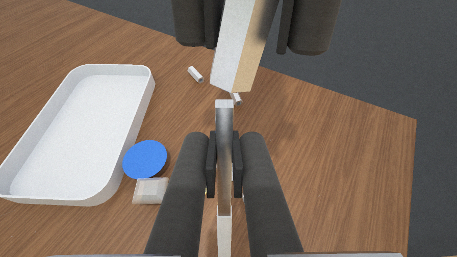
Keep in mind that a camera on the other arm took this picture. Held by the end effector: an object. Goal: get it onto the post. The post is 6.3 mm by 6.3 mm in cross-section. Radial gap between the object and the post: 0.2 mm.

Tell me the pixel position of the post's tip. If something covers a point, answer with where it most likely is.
(224, 103)
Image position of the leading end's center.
(229, 83)
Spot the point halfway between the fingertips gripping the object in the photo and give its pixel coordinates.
(247, 46)
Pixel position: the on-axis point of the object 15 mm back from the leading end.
(241, 35)
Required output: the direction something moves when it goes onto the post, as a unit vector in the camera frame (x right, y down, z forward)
[-0.01, 0.83, 0.56]
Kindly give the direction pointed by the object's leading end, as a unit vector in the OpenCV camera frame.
[-0.23, 0.80, 0.56]
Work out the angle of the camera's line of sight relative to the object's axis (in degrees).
68
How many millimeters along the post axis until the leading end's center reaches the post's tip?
7 mm
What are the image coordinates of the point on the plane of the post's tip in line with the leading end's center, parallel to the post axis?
(229, 103)
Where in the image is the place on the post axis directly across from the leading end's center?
(224, 83)
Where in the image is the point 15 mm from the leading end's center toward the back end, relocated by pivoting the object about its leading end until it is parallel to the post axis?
(230, 33)
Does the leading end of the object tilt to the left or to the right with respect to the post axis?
left
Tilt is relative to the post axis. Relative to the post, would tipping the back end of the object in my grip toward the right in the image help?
No
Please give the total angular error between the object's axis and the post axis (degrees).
13
